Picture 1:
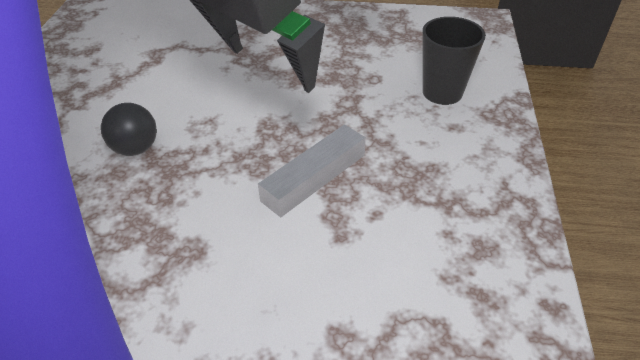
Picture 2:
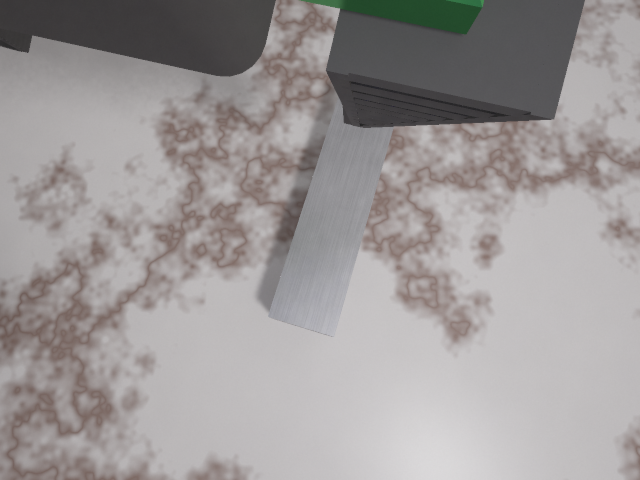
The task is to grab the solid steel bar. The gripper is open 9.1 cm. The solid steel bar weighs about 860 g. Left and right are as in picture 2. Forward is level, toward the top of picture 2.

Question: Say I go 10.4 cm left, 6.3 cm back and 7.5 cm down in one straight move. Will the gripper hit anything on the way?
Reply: Yes
